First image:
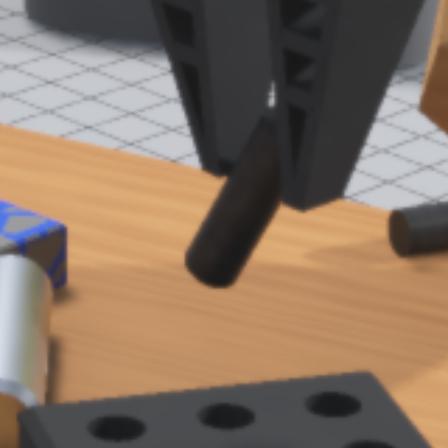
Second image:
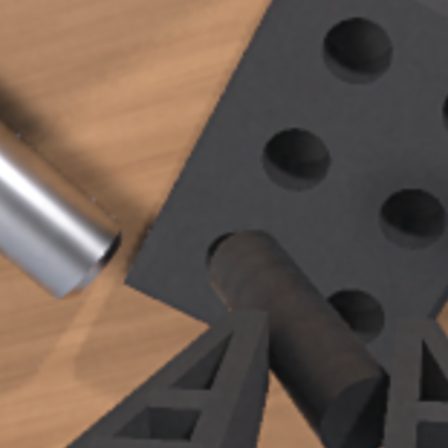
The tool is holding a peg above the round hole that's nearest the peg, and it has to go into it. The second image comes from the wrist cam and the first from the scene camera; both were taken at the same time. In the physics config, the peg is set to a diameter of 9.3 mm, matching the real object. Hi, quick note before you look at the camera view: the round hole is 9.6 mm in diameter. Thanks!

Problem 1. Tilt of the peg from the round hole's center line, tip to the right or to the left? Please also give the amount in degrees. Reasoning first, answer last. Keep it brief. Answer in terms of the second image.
Tip at (245, 264)
30 mm back along its center line: (353, 406)
If it were straight, that would be at (193, 426)
The difference has a component of 148.2 px to the right
At about 10.15 px/mm, that's 148.2 / 10.15 = 14.6 mm
Its back end leans asin(14.6 / 30) = 29° that way, so its tip points to the left
=> 29 degrees left
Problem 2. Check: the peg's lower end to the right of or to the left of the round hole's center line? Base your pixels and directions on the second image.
Left
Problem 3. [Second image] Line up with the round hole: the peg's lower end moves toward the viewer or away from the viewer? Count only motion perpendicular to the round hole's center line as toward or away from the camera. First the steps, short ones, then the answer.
The second image: tip at (245, 264), round hole at (296, 160)
The first image: tip at (211, 266), round hole at (225, 416)
Let g be the gap along the axis, d the offset away from the second image's camera, and s the offset to the right in the second image
s ≈ -2.2 mm
In the second image it looks 13.5 mm out along the axis: 0.46 g + 0.89 d + 0.01 s = 13.5
In the first image it looks 23.6 mm out along the axis: 0.9 g - 0.21 d - 0.38 s = 23.6
Solving: g = 25.7 mm, d = 1.9 mm
=> Toward
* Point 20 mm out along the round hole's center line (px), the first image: (228, 302)
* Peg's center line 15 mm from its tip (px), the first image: (247, 203)
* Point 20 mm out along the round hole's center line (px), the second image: (275, 231)
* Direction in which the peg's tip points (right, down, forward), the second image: [-0.46, -0.29, 0.84]
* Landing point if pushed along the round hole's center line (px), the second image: (276, 168)
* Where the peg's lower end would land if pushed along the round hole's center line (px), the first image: (208, 413)
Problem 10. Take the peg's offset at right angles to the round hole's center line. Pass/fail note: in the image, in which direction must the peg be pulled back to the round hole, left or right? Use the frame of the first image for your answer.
Right
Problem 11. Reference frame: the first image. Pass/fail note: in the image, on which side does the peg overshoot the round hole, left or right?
Left
